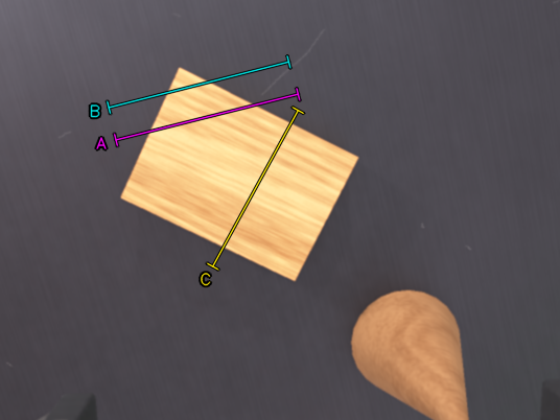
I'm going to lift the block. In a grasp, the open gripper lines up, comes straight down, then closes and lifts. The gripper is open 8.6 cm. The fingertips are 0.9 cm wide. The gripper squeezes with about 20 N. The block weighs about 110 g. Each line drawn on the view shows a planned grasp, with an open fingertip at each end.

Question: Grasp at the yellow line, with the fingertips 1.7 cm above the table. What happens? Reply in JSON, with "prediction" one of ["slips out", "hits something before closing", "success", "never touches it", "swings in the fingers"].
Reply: {"prediction": "success"}
